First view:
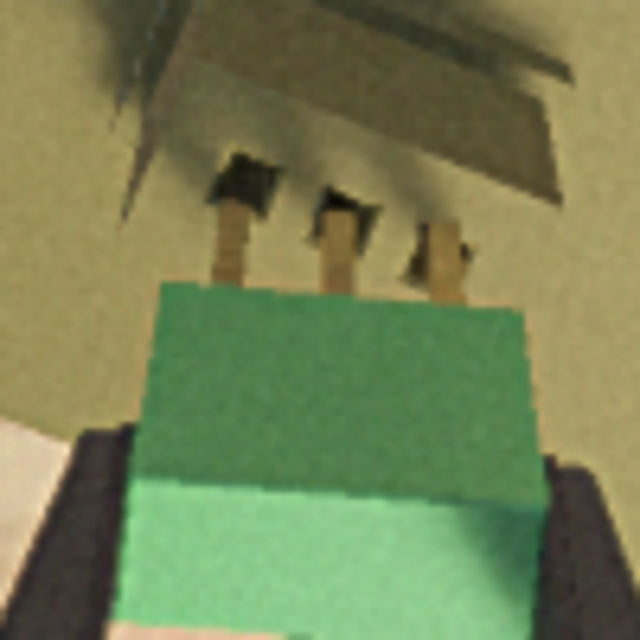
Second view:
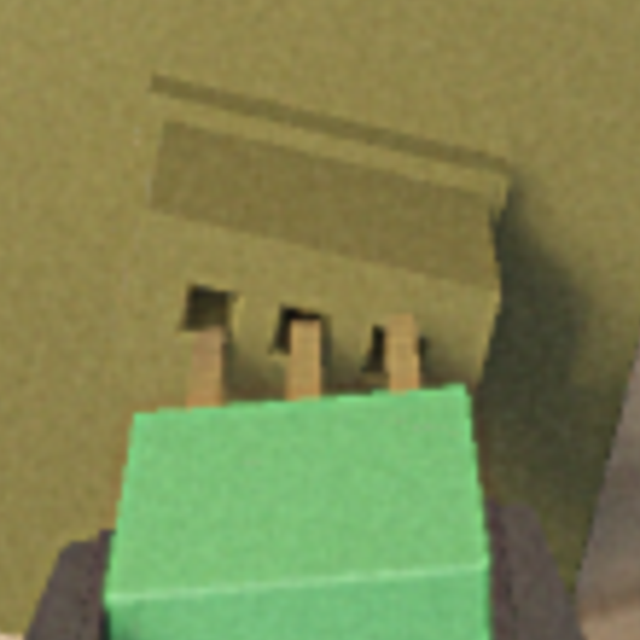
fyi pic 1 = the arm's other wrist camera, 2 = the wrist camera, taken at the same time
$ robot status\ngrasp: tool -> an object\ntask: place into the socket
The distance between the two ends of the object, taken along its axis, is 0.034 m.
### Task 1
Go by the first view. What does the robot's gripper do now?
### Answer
Turn the object 17 degrees clockwise, as seen from its rear end. Then guide it straight in.
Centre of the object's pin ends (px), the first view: (338, 227)
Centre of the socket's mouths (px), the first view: (342, 224)
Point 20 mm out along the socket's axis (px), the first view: (340, 403)
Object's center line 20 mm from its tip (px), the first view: (334, 407)
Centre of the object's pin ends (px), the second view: (305, 336)
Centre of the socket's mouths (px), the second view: (302, 337)
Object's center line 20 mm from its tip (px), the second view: (303, 502)
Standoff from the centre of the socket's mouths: 0.2 mm
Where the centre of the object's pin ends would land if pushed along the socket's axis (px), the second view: (305, 335)
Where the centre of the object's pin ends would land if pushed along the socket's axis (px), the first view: (338, 226)
